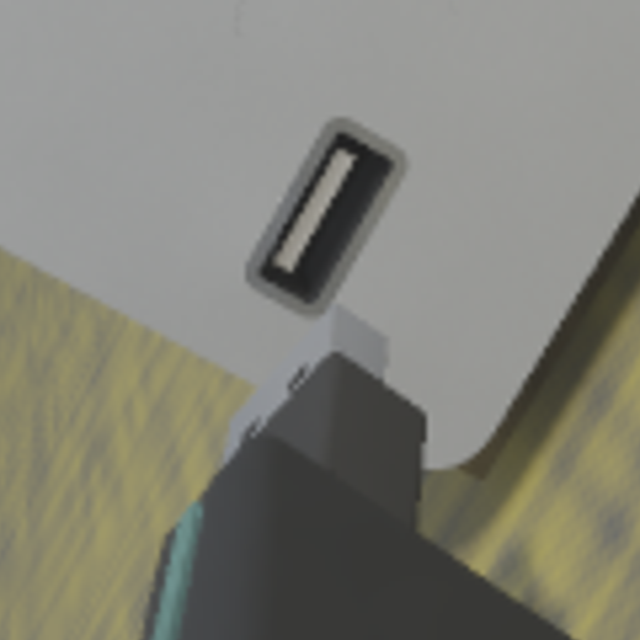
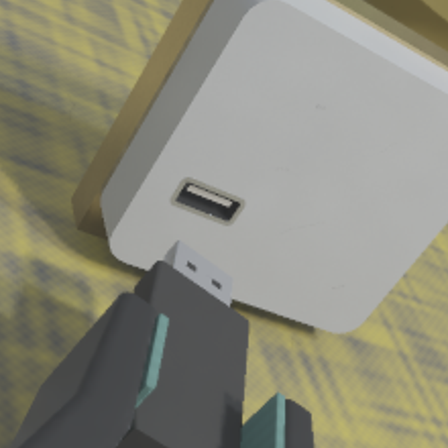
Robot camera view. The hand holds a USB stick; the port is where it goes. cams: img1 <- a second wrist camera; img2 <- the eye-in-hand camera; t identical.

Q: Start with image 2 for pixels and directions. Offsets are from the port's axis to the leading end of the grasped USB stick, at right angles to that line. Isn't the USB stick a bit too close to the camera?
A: Yes

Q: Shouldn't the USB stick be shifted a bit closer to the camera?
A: No

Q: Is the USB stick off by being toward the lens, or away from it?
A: Toward the lens, 4 mm.

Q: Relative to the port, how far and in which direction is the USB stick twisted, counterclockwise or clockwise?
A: It's twisted 7° clockwise.

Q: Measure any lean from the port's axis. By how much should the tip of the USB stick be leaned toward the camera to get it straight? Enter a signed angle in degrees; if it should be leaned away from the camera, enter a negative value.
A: 13°

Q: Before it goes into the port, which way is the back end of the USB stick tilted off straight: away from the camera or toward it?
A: The back end is tilted 13° toward the camera.

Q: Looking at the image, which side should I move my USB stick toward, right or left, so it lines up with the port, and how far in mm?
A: Right, 5 mm

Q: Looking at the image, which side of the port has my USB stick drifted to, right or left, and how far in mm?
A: Left, 5 mm

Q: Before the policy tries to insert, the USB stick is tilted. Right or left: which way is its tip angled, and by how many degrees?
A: Right, 13 degrees

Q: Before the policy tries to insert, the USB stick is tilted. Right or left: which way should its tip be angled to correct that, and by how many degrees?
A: Left, 13 degrees
